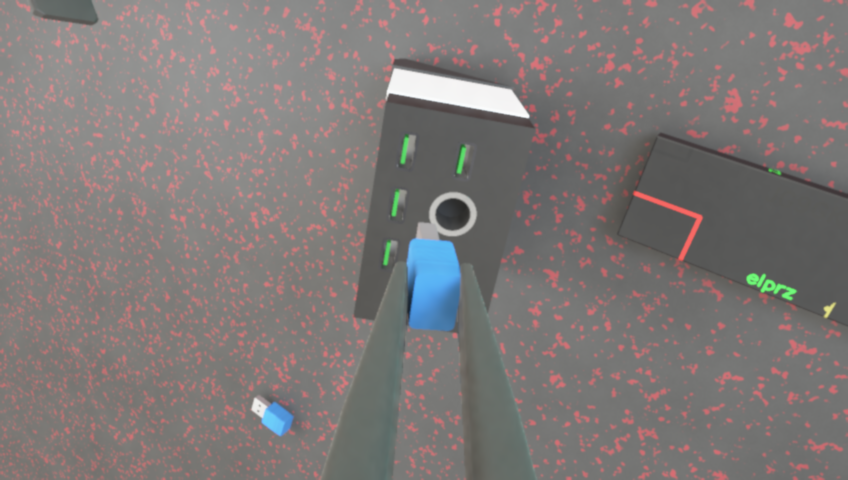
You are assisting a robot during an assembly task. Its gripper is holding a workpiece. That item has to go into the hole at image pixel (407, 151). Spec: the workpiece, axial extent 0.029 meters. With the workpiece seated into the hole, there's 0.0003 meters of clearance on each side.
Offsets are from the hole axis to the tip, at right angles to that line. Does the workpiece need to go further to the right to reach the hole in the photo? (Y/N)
N

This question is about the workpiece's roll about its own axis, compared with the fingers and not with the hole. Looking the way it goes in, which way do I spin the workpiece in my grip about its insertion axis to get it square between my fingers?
Counterclockwise

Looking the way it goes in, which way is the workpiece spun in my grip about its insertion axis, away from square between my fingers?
Clockwise

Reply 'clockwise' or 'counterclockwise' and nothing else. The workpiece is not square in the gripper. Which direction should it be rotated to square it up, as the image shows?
counterclockwise

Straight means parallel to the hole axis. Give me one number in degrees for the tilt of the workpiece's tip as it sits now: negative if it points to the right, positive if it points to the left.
+5°

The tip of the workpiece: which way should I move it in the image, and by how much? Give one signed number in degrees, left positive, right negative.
-5°

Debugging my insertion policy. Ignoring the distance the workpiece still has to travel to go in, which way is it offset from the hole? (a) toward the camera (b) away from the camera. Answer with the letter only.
b

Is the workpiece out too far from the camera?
Yes
